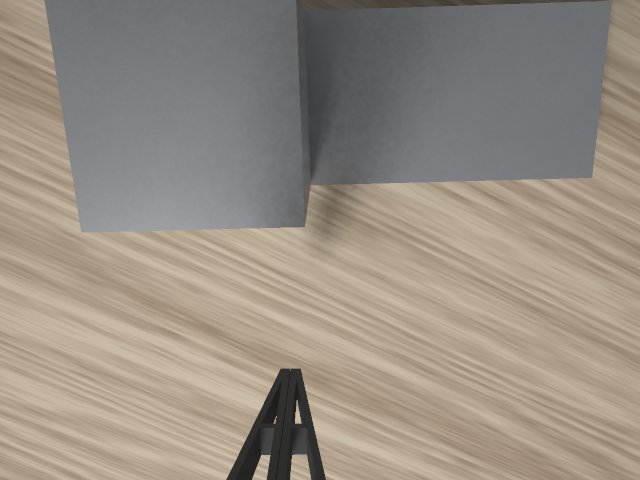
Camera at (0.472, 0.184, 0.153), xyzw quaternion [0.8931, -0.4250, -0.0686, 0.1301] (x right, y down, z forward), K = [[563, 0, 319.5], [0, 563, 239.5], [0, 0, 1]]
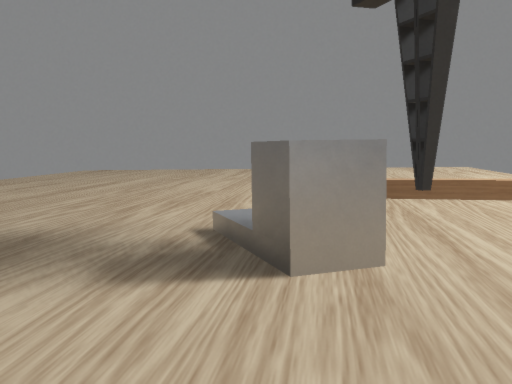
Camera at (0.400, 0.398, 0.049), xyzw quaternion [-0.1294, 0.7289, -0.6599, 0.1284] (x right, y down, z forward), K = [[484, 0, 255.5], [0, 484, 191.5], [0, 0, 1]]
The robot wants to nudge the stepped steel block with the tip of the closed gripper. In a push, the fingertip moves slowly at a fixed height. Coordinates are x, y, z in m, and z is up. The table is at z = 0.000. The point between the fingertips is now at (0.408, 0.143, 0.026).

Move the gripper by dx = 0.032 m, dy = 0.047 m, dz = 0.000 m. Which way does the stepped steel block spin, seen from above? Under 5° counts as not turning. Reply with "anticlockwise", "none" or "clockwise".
clockwise

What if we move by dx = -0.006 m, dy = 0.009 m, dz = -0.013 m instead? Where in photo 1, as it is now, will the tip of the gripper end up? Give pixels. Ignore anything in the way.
(255, 349)

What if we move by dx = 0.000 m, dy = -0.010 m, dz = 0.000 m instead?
(320, 398)
